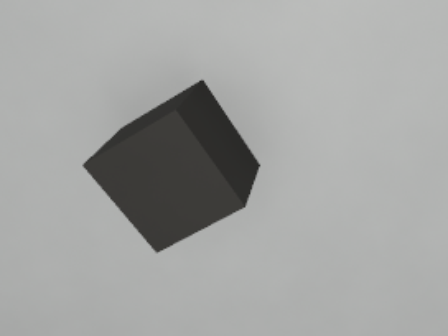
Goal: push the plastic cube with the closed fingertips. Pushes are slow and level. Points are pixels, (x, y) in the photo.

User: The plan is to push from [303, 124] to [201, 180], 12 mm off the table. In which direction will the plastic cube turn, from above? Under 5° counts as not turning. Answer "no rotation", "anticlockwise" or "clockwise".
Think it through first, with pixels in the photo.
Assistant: In the photo, it goes mostly left.
The center of mass is at [179, 165]. Projected to the push's height, it's at [186, 154].
The push's line passes below the center of mass.
Pushing left, below the center of mass, turns it clockwise.
Answer: clockwise
